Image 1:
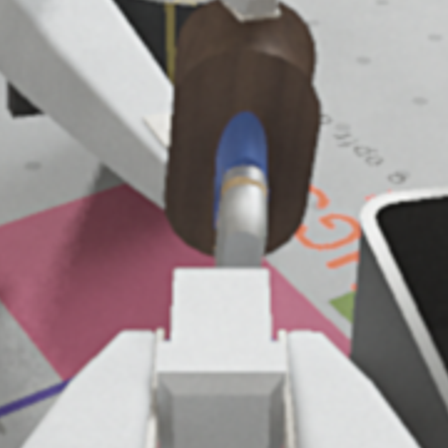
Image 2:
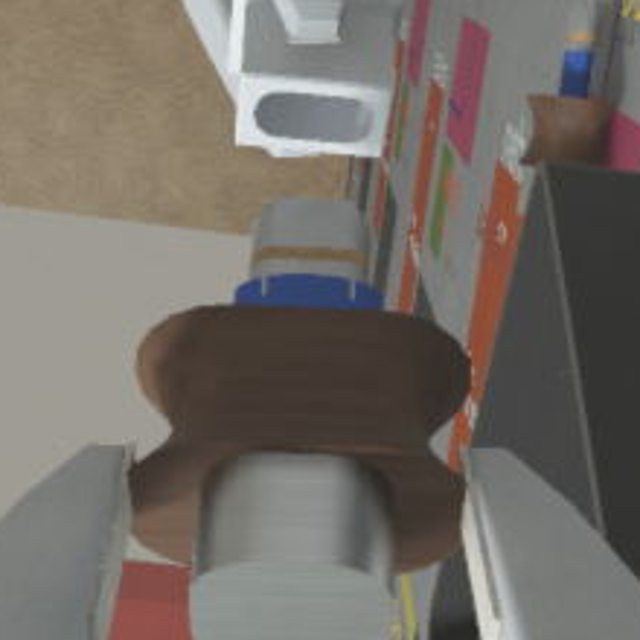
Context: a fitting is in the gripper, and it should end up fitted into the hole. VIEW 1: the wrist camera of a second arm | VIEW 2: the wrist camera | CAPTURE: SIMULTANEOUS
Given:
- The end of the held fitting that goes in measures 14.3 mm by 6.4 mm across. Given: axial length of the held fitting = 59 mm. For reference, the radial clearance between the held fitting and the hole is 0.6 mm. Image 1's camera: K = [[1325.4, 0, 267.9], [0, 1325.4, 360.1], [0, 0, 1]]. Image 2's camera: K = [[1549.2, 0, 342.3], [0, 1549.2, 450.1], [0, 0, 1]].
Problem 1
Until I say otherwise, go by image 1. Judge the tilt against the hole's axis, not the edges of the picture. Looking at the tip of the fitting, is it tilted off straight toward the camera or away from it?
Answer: Away
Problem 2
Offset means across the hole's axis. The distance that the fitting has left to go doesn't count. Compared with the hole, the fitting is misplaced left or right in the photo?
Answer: Right
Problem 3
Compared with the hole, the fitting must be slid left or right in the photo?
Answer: Left
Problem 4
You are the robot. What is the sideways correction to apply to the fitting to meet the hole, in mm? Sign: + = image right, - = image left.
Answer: -2.6 mm
